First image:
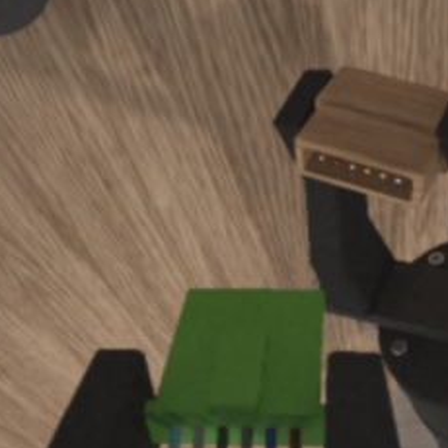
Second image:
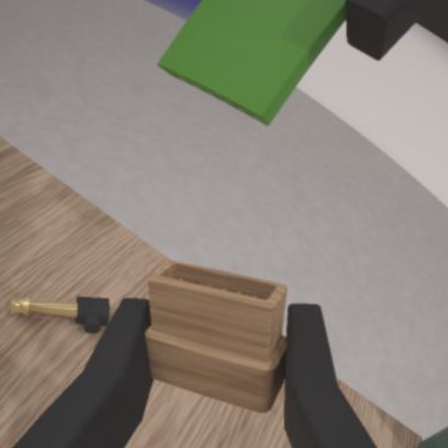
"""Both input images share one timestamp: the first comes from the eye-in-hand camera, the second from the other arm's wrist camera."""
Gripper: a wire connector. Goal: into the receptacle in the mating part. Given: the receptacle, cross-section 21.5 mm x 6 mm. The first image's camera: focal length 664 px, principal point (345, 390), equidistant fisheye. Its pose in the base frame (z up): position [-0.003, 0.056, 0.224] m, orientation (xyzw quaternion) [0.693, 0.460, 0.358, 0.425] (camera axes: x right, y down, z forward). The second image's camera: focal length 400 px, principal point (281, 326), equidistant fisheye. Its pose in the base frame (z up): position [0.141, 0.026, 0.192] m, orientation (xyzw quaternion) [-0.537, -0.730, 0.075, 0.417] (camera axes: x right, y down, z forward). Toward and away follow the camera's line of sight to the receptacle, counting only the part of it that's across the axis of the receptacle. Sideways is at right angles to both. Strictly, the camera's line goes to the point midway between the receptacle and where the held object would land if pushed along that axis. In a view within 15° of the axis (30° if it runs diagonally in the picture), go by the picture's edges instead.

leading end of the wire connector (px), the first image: (255, 302)
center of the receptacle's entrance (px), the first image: (356, 174)
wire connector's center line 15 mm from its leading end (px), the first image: (244, 367)
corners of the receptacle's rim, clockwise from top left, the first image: (301, 146), (413, 179), (411, 203), (303, 170)
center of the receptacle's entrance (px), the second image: (216, 280)
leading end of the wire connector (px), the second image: (211, 93)
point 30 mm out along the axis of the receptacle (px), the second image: (223, 110)
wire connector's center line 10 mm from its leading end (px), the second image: (245, 44)
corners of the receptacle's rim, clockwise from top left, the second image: (157, 275), (174, 263), (277, 285), (267, 300)
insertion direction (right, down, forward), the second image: [-0.09, 0.83, 0.54]
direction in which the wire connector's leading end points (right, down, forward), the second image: [-0.54, 0.79, 0.30]
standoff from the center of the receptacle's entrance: 32.6 mm
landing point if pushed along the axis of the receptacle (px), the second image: (204, 275)
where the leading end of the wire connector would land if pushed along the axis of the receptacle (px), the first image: (342, 167)

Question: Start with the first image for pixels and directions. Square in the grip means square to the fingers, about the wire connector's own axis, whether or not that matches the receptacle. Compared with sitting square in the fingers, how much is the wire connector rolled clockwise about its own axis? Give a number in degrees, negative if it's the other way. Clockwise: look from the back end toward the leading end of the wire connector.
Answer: 0

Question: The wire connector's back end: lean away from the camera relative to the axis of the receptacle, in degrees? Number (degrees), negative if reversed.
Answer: -27

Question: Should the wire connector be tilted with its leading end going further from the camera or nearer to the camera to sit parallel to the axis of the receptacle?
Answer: nearer

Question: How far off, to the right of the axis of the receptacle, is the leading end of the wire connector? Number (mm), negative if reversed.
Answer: -2.8

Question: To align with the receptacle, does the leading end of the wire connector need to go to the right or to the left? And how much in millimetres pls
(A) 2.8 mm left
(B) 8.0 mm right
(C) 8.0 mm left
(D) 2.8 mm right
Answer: D

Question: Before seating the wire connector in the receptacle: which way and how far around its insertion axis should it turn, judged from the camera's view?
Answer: clockwise 2°

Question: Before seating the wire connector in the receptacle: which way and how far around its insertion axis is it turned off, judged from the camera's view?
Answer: counterclockwise 2°

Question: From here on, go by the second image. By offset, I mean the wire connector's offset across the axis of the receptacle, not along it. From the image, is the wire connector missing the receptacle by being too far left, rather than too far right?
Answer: Yes

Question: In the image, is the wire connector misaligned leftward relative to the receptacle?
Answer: Yes
